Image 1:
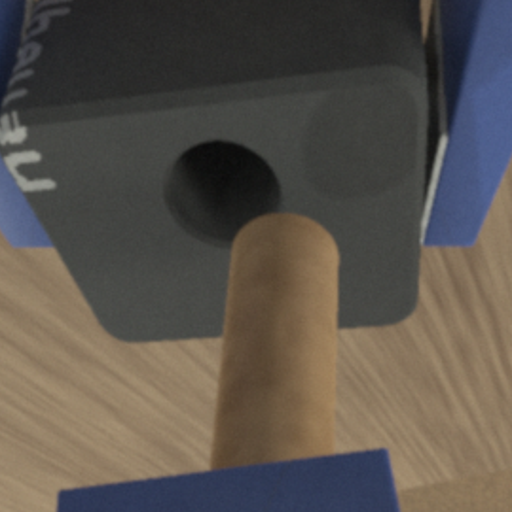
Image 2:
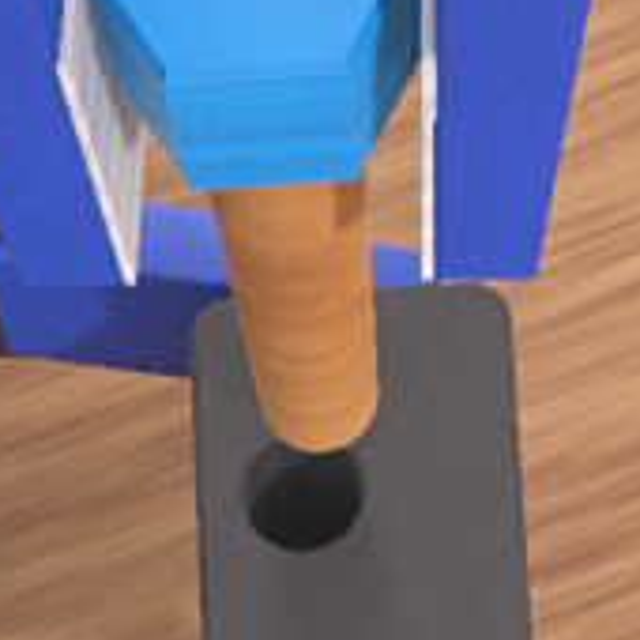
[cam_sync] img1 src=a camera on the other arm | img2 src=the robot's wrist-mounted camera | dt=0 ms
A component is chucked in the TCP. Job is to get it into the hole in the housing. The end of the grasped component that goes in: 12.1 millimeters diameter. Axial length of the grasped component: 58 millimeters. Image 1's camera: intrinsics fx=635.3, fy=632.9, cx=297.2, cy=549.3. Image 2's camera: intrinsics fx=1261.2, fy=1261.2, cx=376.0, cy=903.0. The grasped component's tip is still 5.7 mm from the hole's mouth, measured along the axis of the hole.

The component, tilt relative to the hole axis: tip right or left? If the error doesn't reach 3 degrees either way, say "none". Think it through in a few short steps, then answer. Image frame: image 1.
Tip at (285, 249)
20 mm back along its center line: (276, 393)
If it were straight, that would be at (277, 392)
The difference has a component of 0.6 px left
At about 9.7 px/mm, that's 0.6 / 9.7 = 0.1 mm
Its rear end leans asin(0.1 / 20) = 0° that way
Answer: none
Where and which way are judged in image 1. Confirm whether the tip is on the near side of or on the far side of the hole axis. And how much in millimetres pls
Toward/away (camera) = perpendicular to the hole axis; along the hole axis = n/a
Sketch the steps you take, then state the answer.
Image 1: tip at (285, 249), hole at (225, 198)
Image 2: tip at (319, 401), hole at (301, 490)
Let g be the gap along the axis, d the offset away from image 1's camera, and s the offset to the right in image 1
s ≈ 7.4 mm
In image 1 it looks 3.8 mm out along the axis: 0.63 g + 0.78 d - 0.05 s = 3.8
In image 2 it looks 3.9 mm across the axis (right is positive): 0.9 d + 0.43 s = 3.9
Solving: g = 5.6 mm, d = 0.8 mm
Answer: 0.8 mm to the far side
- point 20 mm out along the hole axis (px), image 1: (210, 334)
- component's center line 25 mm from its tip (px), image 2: (298, 257)
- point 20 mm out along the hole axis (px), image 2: (280, 399)
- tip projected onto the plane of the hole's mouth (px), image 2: (323, 427)
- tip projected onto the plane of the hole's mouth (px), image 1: (287, 213)
